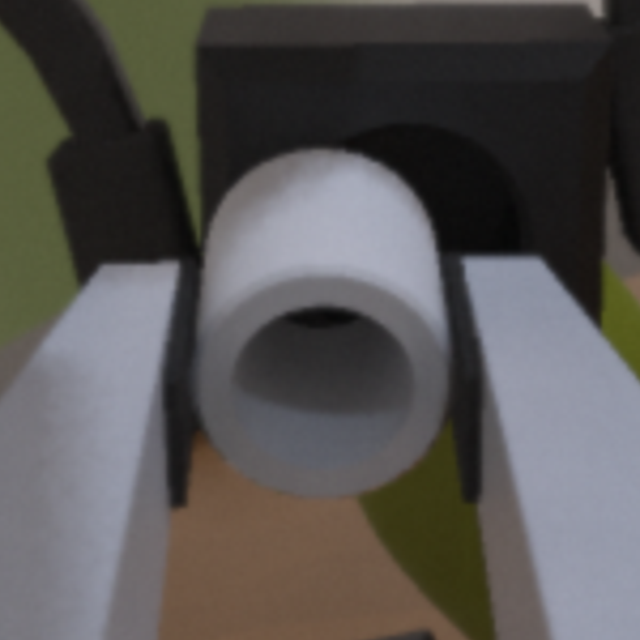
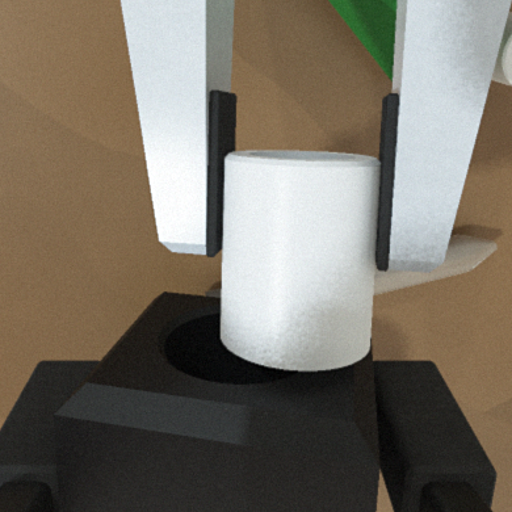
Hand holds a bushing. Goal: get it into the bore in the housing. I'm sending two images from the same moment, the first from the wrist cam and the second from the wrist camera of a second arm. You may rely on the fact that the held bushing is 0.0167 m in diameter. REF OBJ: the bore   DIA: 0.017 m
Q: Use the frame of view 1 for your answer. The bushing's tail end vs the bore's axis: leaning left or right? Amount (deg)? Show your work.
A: Leading end at [320, 257]
20 mm back along its center line: [322, 385]
If it were straight, that would be at [319, 360]
The difference has a component of 2.0 px right
At about 15.95 px/mm, that's 2.0 / 15.95 = 0.1 mm
Its tail end leans asin(0.1 / 20) = 0° that way
Final answer: 0°
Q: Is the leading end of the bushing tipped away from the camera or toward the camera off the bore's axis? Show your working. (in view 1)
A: Leading end at [320, 257]
20 mm back along its center line: [322, 385]
If it were straight, that would be at [319, 360]
The difference has a component of 24.8 px away from the camera
At about 14.76 px/mm, that's 24.8 / 14.76 = 1.7 mm
Its tail end leans asin(1.7 / 20) = 5° that way, so its leading end points toward the camera
Final answer: Toward
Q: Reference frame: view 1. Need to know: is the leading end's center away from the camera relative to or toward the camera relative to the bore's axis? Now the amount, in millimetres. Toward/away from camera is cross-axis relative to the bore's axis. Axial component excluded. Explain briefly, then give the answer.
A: View 1: leading end at [320, 257], bore at [406, 245]
View 2: leading end at [294, 336], bore at [238, 338]
Let g be the gap along the axis, d the offset away from view 1's camera, and s the offset to the right in view 1
s ≈ -6.3 mm
In view 1 it looks 0.1 mm out along the axis: 0.32 g + 0.94 d + 0.07 s = 0.1
In view 2 it looks 0.4 mm out along the axis: 0.88 g + 0.46 d + 0.07 s = 0.4
Solving: g = 0.8 mm, d = 0.3 mm
Final answer: Away, 0.3 mm
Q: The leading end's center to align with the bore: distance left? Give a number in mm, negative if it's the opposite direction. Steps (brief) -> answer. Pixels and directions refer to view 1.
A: Leading end at [320, 257], bore at [406, 245]
Gap along the axis ≈ 0.8 mm
Pushed straight in, it lands at [321, 253]
Its miss has a component of 86.2 px left
Scale that way ≈ 13.61 px/mm
Offset = 86.2 / 13.61 = 6.3 mm
Final answer: -6.3
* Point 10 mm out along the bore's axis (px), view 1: [412, 291]
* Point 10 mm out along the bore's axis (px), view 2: [240, 255]
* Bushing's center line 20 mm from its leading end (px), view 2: [301, 159]
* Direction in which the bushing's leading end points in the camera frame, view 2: [-0.03, 0.99, 0.13]
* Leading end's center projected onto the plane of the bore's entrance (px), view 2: [293, 342]
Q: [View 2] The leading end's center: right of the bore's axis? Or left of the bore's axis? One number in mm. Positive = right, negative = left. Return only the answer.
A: 6.3
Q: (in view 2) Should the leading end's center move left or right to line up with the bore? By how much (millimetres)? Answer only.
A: Left, 6.3 mm
